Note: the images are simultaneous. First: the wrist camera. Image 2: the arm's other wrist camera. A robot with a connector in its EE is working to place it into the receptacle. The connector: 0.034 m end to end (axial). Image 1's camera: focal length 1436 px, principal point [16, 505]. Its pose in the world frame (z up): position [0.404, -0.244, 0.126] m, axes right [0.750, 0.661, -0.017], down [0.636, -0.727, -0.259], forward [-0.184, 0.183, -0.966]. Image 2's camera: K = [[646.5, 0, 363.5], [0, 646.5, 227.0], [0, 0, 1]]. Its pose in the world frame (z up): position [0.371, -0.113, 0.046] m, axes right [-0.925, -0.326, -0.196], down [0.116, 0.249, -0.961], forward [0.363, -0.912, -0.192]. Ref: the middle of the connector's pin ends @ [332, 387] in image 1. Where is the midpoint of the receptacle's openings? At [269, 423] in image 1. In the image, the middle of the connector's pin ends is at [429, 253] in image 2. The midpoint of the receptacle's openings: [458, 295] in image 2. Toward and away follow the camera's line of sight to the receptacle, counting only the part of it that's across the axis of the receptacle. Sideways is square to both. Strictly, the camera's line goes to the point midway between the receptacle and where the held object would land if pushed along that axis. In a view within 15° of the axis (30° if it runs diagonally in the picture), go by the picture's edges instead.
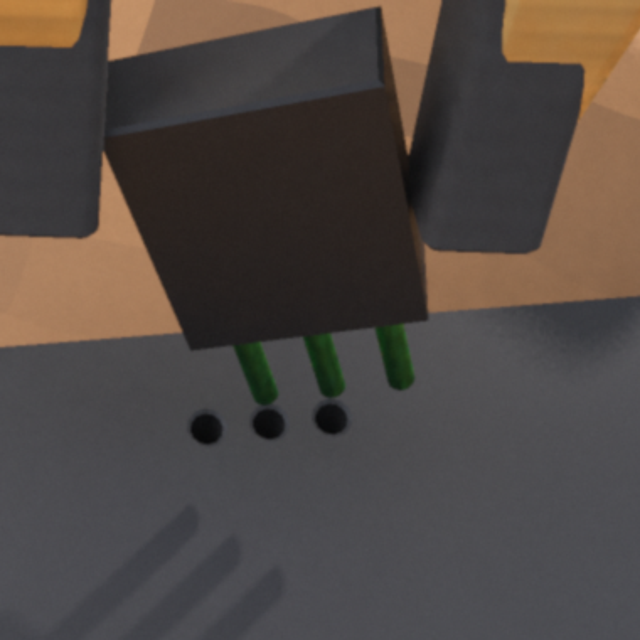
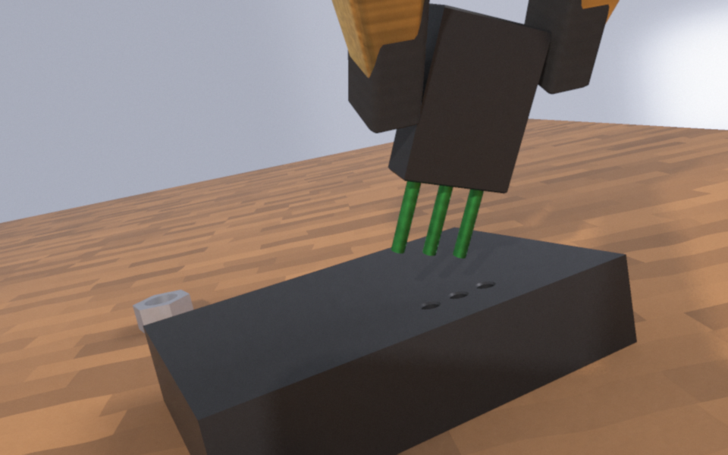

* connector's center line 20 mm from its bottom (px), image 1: [281, 221]
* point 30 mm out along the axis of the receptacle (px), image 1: [344, 267]
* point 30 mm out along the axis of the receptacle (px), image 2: [422, 96]
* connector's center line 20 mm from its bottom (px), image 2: [463, 119]
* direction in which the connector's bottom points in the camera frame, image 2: [-0.21, 0.93, 0.29]
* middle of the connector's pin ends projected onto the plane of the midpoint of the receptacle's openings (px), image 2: [438, 302]
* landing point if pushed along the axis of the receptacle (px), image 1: [314, 419]
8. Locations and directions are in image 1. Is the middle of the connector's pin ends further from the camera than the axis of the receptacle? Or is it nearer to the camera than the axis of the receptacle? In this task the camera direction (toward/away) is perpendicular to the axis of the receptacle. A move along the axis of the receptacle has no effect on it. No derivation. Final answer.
further
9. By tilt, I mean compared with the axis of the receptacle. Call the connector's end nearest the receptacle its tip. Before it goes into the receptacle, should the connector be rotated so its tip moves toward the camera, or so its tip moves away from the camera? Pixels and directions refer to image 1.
It should be rotated so its tip moves away from the camera.
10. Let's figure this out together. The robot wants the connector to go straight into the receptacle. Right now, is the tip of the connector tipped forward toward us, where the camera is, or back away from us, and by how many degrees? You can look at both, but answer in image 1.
Forward toward us, 3 degrees.
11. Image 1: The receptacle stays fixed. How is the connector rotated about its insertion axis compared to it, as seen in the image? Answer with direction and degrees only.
clockwise 7 degrees
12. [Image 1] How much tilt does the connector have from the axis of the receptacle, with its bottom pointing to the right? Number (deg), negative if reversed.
+24
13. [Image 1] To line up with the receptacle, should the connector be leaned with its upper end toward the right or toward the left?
Its upper end should be leaned toward the right.
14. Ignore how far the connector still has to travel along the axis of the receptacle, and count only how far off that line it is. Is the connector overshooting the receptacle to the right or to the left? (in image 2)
left
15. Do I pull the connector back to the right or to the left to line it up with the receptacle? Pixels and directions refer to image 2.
right
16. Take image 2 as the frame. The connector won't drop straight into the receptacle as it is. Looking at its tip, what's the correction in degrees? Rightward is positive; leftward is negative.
+24°
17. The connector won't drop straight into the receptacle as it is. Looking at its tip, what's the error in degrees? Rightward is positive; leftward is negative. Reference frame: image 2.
-24°
